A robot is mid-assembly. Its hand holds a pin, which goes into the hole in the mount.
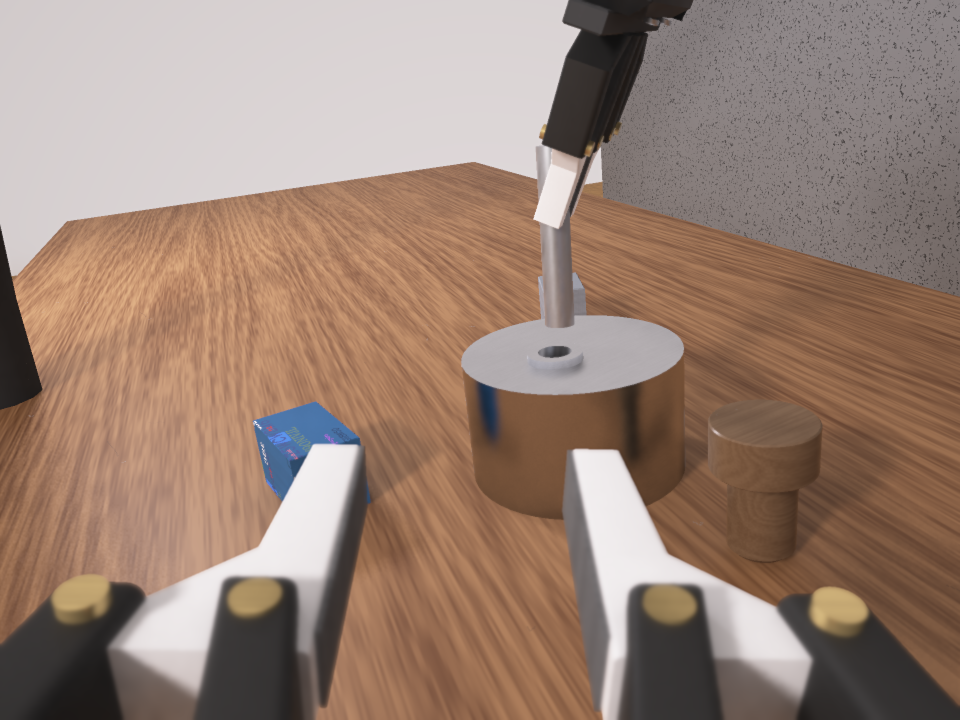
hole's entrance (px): (554, 351)
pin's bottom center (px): (559, 324)
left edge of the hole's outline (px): (538, 352)
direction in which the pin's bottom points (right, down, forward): [0.08, 0.95, 0.29]
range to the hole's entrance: 30.3 cm
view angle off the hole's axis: 69°
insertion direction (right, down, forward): [0.10, 0.93, 0.36]
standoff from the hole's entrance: 12.8 mm
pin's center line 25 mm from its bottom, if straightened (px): (555, 256)
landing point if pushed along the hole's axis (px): (562, 357)
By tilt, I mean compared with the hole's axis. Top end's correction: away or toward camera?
toward
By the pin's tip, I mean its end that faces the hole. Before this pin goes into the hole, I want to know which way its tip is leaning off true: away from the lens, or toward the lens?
Toward the lens
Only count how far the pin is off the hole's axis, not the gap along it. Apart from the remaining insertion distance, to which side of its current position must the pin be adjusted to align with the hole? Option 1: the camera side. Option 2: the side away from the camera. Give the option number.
2
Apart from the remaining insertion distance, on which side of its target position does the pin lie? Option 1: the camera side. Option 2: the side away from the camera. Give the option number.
1
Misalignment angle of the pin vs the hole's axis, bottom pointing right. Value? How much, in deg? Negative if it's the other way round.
-1
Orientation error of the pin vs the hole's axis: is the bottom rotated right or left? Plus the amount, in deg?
1° left
